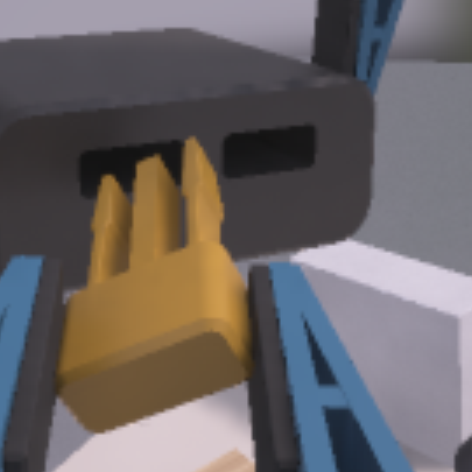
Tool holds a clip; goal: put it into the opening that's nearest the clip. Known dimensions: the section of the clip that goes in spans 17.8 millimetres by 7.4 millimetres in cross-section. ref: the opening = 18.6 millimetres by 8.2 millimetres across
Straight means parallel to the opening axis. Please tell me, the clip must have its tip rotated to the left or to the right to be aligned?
To the left.
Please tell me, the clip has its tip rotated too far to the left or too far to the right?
Too far to the right.
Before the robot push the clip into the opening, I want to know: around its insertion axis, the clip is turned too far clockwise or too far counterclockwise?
Too far counterclockwise
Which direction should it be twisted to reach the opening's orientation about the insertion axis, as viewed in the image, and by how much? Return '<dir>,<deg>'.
clockwise,29
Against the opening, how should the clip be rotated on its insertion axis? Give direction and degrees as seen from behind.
Clockwise 29°
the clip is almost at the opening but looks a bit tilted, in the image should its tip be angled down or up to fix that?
its tip should be angled down.
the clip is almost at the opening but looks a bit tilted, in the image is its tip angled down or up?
its tip is angled up.
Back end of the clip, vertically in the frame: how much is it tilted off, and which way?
14°, down
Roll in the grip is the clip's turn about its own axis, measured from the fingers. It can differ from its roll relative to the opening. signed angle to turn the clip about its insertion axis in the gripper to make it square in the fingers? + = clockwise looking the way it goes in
+29°
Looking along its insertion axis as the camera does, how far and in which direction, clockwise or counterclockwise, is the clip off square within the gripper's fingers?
It's 29° counterclockwise off square in the fingers.
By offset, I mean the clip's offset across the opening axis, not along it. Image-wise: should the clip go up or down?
Down
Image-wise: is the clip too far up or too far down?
Too far up
